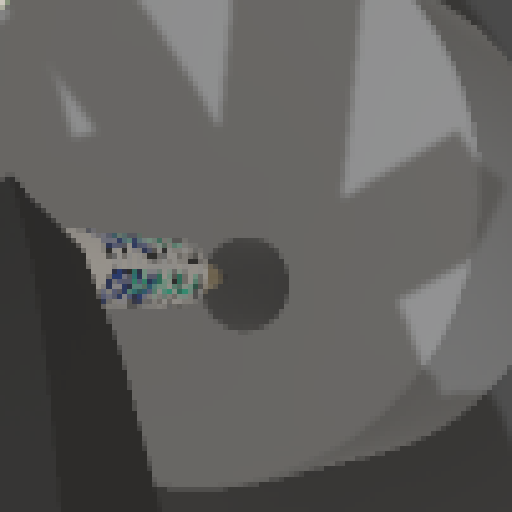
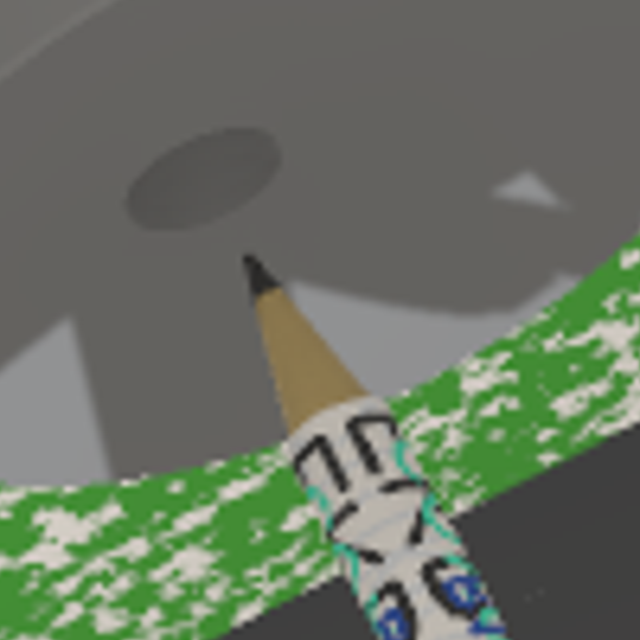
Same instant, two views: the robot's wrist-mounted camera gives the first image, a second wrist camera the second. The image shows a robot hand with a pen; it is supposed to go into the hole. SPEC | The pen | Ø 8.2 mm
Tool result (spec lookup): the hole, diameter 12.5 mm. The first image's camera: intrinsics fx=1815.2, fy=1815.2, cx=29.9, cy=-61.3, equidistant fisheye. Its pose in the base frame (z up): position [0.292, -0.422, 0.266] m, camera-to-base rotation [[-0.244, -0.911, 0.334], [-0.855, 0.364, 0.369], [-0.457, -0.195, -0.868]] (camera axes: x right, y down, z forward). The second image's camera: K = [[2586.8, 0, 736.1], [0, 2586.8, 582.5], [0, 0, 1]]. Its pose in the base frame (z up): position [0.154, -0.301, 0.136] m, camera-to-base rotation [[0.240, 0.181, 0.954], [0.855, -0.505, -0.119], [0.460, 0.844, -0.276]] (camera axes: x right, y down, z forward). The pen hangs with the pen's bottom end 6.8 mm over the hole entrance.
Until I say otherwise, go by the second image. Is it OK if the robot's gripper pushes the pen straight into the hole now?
Yes. It's lined up and straight, so guide it straight in.
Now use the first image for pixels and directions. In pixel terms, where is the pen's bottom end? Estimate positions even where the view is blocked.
[223, 277]
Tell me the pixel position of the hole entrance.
[244, 284]
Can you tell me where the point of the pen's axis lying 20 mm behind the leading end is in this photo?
[161, 273]
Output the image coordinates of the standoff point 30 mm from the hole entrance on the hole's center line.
[154, 278]
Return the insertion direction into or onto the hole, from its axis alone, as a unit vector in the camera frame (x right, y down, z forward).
[0.46, 0.20, 0.87]
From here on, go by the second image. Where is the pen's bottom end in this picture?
[247, 256]
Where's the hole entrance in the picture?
[204, 180]
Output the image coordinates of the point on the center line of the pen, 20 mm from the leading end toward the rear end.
[363, 480]
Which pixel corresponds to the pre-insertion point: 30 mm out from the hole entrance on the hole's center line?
[374, 518]
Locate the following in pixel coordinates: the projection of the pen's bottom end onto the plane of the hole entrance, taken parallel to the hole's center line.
[210, 182]
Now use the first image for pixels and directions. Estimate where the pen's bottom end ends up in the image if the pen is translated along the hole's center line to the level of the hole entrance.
[242, 279]
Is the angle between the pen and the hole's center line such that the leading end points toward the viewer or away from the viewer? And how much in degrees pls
0°
